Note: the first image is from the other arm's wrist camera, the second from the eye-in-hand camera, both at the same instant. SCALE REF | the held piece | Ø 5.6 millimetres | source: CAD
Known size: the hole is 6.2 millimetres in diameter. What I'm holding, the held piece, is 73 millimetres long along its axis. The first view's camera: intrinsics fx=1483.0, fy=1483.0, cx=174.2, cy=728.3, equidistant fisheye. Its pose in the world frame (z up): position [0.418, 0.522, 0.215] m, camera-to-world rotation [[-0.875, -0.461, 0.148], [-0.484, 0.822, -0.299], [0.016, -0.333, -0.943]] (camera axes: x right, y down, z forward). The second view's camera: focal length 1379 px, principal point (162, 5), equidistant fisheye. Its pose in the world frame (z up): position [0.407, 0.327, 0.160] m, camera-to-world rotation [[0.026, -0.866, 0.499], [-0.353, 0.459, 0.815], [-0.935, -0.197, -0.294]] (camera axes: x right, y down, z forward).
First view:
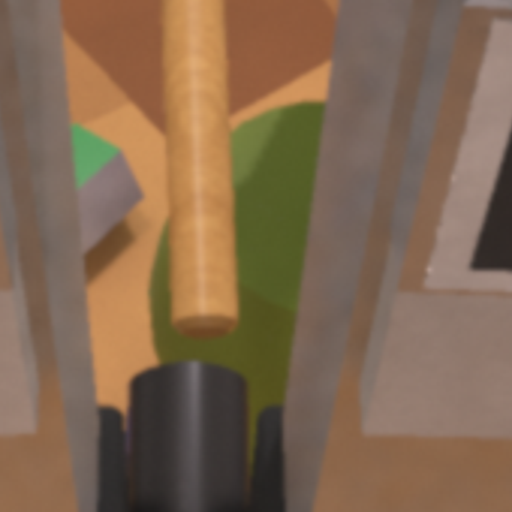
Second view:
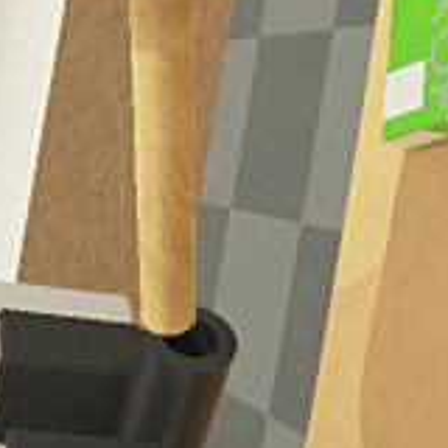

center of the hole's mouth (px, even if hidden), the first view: (188, 387)
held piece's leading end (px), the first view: (205, 332)
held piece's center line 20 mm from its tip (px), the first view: (197, 117)
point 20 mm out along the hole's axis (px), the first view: (187, 192)
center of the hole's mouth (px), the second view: (190, 337)
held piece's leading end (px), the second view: (168, 321)
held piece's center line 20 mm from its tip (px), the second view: (165, 170)
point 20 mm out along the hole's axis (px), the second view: (231, 195)
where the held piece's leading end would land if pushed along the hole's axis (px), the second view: (162, 346)
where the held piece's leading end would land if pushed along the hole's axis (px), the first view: (205, 371)
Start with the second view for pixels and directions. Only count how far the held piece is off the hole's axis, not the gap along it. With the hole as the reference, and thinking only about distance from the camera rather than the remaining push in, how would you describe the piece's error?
Closer to the camera than the target
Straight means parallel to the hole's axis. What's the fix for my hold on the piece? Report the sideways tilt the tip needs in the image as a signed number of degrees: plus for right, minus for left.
-12°
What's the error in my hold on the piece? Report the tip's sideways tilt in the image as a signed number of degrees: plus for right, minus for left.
12°
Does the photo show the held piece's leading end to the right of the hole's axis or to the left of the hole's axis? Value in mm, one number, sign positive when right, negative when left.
-2.7
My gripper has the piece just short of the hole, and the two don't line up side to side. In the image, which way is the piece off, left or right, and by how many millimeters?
Left, 2.7 mm
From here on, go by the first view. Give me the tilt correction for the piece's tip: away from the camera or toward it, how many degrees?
Toward the camera, 12°
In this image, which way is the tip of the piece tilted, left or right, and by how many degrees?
Right, 2 degrees
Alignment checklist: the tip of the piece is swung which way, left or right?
right
